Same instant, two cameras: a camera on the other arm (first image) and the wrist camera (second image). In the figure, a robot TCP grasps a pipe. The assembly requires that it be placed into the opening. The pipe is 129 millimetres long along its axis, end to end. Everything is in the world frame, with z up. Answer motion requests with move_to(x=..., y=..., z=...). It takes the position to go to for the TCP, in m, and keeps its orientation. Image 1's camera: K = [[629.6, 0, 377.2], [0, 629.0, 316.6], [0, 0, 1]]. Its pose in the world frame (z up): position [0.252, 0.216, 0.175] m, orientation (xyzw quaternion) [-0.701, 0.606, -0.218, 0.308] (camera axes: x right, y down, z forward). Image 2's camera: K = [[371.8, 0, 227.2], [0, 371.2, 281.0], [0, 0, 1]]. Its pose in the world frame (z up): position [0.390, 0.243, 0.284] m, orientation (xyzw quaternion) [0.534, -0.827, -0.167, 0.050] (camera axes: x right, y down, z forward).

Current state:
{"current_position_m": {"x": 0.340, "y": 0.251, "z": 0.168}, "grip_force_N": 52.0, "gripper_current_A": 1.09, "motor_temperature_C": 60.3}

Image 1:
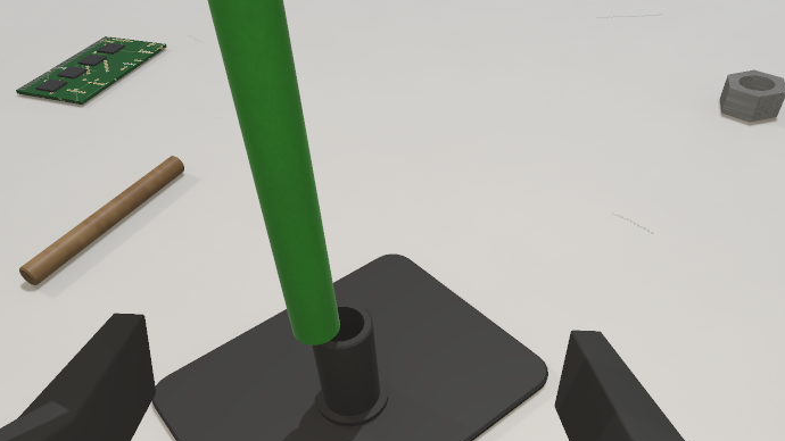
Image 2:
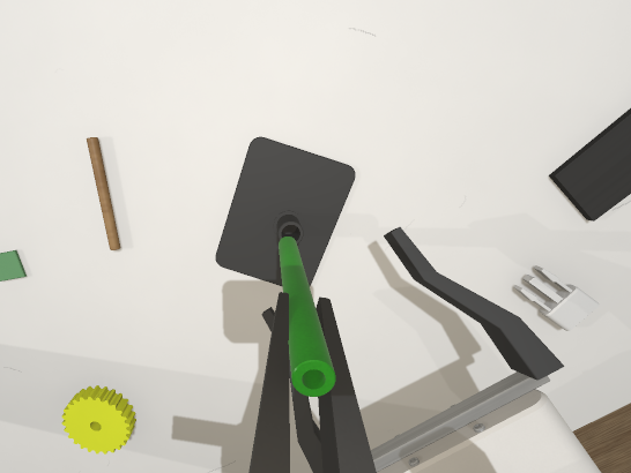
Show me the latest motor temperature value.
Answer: 60.3 C

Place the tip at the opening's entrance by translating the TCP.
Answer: move_to(x=0.344, y=0.247, z=0.165)
